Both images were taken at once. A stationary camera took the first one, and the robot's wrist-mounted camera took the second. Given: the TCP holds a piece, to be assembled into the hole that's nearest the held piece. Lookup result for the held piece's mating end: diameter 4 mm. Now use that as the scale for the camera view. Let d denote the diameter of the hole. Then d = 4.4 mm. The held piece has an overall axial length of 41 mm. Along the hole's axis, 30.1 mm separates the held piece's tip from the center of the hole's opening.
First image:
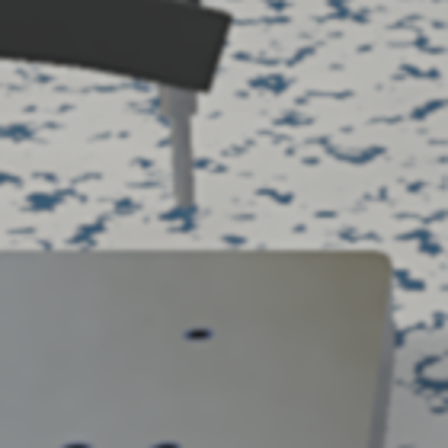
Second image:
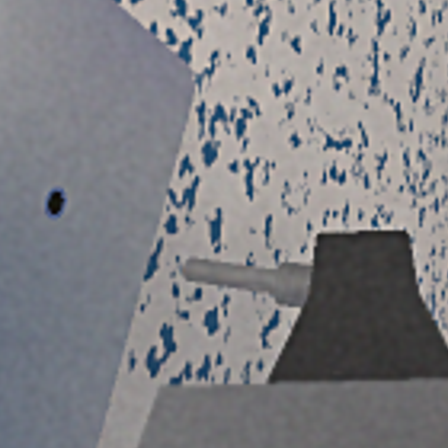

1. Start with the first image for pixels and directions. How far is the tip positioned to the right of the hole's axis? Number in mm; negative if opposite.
-1.1

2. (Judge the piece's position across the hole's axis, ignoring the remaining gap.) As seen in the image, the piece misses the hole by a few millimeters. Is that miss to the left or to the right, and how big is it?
To the left, 1.1 mm

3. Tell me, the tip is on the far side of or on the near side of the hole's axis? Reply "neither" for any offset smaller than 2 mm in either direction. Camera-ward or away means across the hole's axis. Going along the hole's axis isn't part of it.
near side

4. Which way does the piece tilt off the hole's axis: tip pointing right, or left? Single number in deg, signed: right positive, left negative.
0

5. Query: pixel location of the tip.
x=185, y=204

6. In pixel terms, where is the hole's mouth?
x=198, y=334

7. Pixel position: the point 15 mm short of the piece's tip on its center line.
x=180, y=127

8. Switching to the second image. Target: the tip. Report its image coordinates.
x=187, y=268

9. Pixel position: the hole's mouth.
x=55, y=203

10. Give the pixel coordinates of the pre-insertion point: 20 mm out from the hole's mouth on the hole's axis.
x=148, y=214

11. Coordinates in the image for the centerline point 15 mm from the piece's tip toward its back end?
x=266, y=280

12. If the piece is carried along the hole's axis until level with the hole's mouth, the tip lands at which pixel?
x=42, y=247

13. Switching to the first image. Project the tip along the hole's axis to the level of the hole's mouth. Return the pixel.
x=194, y=353

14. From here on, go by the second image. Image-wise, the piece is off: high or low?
Low

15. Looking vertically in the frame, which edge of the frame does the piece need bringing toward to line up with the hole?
The top edge
